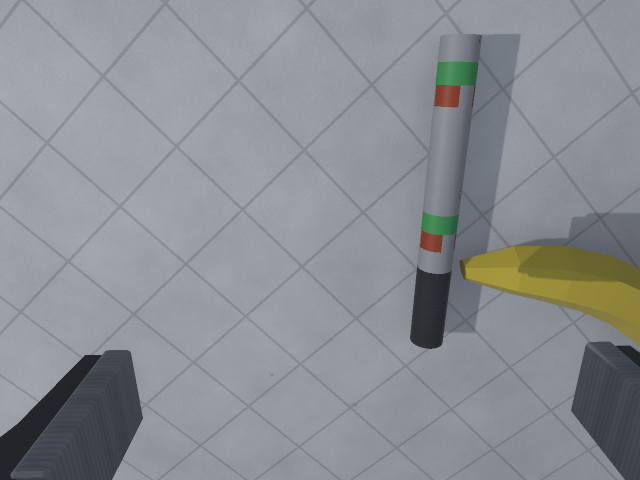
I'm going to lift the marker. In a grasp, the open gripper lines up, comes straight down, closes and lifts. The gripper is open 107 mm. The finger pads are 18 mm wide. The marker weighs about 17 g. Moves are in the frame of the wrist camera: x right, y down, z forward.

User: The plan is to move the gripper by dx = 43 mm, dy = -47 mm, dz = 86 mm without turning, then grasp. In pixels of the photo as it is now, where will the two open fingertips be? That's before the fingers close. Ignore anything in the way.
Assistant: (317, 212) and (561, 209)

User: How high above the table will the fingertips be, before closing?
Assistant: 15 mm

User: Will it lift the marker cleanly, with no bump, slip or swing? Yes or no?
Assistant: No

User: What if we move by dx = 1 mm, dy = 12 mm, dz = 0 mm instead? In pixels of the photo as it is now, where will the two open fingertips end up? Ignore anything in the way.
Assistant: (141, 434) and (580, 425)

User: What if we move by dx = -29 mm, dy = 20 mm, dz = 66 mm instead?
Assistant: (132, 380) and (405, 375)

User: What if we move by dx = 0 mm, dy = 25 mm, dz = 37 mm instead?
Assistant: (184, 424) and (511, 418)

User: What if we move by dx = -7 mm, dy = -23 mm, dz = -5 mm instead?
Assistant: (99, 292) and (559, 285)
